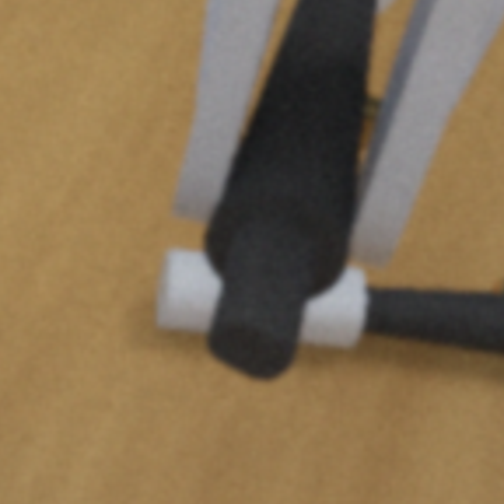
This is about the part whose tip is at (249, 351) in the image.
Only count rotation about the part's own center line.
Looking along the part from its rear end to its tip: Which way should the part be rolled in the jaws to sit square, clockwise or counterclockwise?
Clockwise
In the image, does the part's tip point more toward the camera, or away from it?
Toward
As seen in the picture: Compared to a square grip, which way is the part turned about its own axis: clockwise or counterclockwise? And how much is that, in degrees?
Clockwise, 18 deg
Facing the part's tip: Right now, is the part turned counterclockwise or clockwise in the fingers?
Clockwise
